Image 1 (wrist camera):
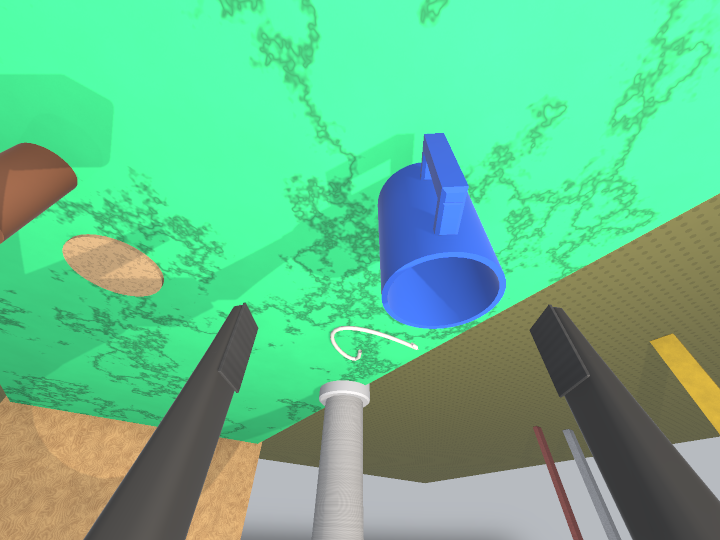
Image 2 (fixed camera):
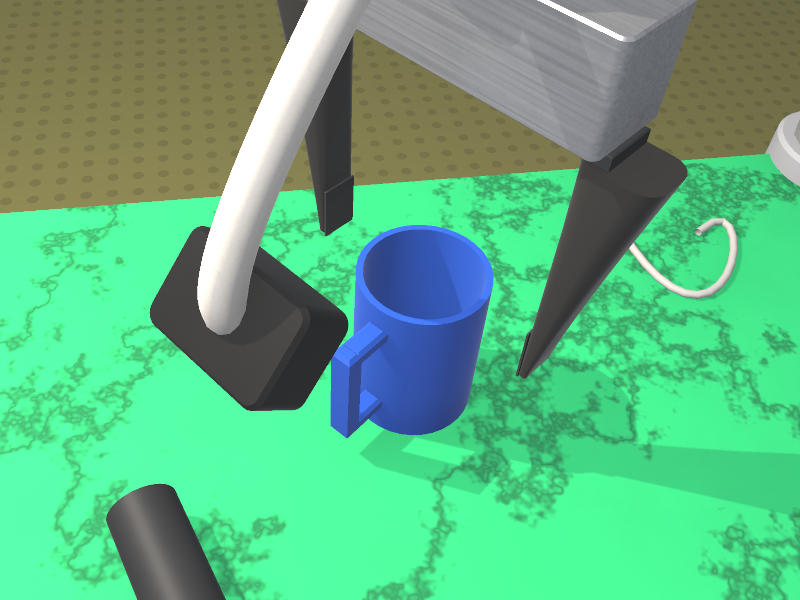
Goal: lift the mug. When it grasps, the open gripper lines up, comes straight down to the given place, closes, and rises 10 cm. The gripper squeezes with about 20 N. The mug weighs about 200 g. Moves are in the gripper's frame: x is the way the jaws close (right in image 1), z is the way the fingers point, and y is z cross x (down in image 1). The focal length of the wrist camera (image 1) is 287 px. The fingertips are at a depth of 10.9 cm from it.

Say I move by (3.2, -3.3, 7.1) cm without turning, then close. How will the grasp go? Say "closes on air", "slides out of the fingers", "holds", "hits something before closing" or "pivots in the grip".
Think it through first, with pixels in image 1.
Open fingertips: (342, 148) and (577, 146)
Their height above the table: 6.7 cm
Way in: clear.
Between the pads: nothing. They close 0.3 cm to the side of it.
Answer: closes on air

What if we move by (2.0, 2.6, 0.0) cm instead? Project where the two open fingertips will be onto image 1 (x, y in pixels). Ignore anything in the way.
(314, 349) and (560, 351)

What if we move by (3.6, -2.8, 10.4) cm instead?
(352, 132) and (548, 131)

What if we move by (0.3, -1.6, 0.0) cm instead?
(248, 288) and (569, 289)

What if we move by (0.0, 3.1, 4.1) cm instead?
(288, 286) and (483, 287)

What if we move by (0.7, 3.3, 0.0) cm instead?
(287, 356) and (522, 359)

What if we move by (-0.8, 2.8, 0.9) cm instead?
(258, 333) and (486, 335)

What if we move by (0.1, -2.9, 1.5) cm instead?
(242, 231) and (558, 231)

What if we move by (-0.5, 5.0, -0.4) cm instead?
(269, 379) and (486, 382)
